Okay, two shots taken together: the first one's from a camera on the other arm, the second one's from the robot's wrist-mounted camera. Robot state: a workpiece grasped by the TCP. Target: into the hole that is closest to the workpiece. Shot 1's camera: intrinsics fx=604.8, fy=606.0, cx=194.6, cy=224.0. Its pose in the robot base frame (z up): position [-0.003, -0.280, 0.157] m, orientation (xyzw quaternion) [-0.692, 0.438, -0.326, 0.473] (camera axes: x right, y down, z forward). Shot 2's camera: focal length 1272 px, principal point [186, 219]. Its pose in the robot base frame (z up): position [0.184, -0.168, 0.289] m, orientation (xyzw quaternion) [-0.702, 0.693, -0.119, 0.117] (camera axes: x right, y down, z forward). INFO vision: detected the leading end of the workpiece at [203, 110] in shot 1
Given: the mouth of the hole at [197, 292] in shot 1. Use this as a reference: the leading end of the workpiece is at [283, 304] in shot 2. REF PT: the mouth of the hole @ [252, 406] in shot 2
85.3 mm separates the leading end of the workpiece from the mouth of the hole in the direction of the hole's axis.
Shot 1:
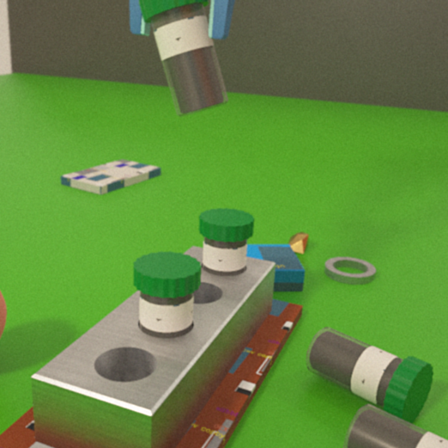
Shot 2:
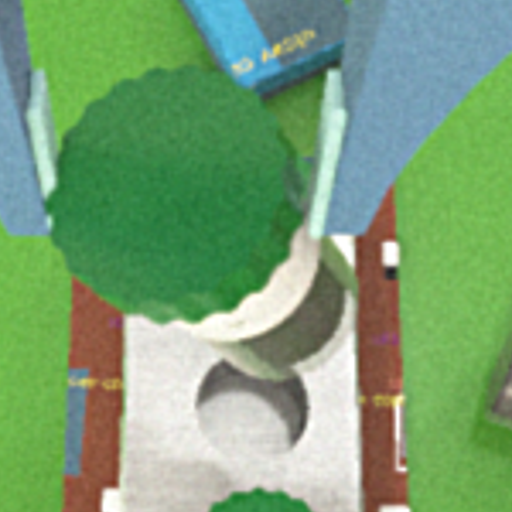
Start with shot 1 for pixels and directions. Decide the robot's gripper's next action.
Swing the workpiece's tail end 17.9° to the right and 8.8° nearer to the camera, pivoting on its bottom. Move the workpiece 1 mm to the right and 2 mm further from the camera. Then slide it straight in.
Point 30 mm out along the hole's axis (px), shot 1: [200, 232]
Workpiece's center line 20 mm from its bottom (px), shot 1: [190, 62]
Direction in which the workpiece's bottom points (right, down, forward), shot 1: [0.27, 0.95, 0.18]
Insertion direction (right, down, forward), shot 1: [-0.04, 0.94, 0.34]
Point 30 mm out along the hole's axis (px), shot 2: [261, 374]
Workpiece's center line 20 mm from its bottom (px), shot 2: [241, 261]
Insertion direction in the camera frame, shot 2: [0.00, 0.33, 0.94]
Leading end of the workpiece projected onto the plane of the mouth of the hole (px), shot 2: [251, 415]
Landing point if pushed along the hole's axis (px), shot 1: [195, 293]
